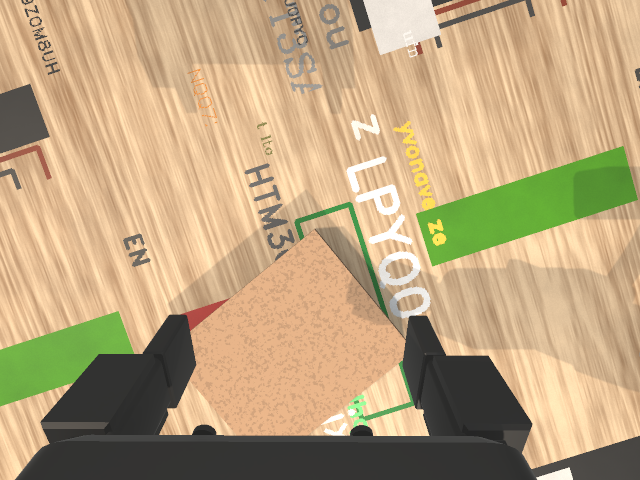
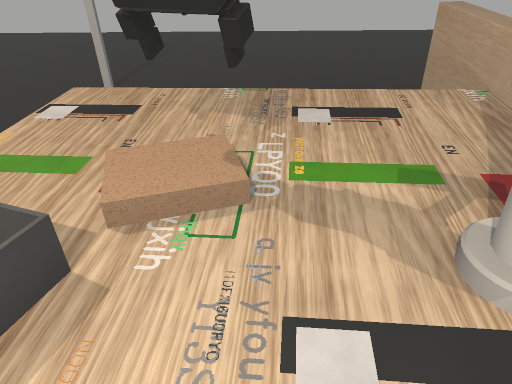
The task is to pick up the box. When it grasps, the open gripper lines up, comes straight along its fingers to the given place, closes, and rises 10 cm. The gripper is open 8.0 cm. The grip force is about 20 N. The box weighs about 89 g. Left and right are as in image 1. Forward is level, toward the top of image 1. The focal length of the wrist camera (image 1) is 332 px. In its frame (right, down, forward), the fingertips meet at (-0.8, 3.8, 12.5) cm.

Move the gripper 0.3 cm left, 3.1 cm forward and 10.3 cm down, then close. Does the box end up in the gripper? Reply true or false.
false

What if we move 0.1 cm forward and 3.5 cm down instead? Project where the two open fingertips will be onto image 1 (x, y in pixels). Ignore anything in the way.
(220, 312) and (386, 312)

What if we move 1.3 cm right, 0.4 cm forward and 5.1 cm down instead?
(253, 298) and (405, 299)

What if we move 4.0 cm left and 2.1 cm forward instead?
(83, 286) and (298, 287)

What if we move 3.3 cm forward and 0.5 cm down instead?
(195, 252) and (402, 253)
